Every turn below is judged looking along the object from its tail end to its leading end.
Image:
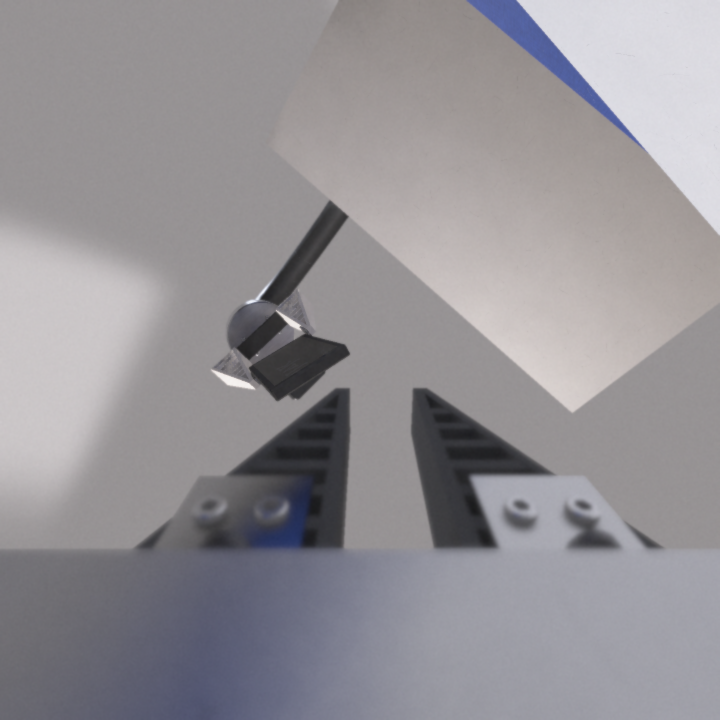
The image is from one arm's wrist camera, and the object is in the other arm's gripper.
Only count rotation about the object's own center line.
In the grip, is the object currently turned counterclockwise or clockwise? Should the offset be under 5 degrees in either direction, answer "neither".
Counterclockwise
